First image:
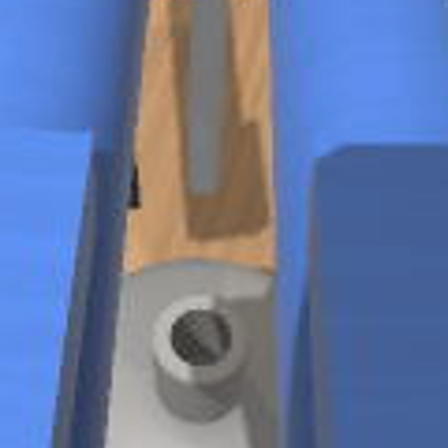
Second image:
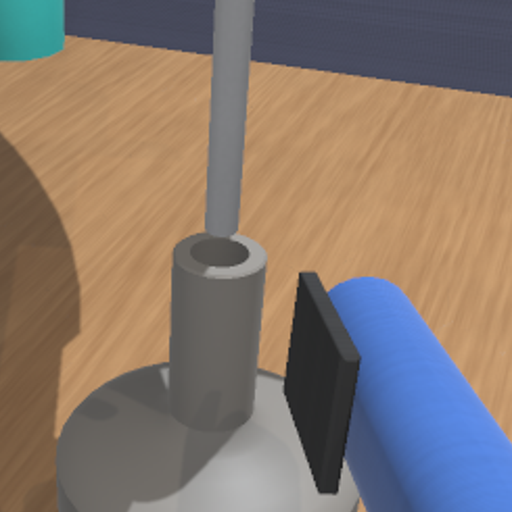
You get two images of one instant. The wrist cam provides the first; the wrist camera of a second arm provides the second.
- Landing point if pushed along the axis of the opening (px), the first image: (201, 217)
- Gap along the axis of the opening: 15.2 mm
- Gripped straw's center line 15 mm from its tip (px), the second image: (227, 126)
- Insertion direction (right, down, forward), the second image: [0.00, 0.85, 0.53]

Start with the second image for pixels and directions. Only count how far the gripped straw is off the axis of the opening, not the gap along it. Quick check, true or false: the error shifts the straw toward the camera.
True
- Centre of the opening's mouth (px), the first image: (200, 337)
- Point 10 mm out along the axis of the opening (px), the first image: (201, 319)
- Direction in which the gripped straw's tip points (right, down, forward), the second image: [0.01, 0.81, 0.59]
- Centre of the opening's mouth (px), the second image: (219, 252)
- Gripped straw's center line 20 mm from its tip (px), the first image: (205, 117)

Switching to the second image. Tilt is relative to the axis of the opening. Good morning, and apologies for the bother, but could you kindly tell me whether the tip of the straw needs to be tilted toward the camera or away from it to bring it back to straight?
Toward

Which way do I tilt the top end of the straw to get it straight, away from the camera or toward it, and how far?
Away from the camera, 4 degrees
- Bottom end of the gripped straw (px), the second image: (221, 228)
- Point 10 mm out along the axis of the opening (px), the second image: (223, 196)
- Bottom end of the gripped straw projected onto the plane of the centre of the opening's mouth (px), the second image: (215, 322)
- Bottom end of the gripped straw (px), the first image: (202, 181)
